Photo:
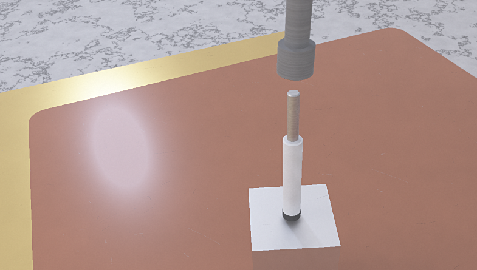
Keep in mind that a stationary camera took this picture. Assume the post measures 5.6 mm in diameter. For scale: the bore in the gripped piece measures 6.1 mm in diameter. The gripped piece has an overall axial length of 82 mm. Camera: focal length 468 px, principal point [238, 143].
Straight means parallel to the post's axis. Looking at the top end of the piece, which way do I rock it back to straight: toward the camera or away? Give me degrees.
Toward the camera, 4°
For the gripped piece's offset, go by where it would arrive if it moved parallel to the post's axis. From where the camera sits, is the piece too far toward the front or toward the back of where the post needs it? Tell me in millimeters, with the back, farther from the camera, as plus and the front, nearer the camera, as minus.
-1.3 mm
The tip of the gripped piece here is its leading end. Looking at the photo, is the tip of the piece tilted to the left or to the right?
To the left.
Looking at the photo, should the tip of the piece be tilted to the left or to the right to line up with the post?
To the right.
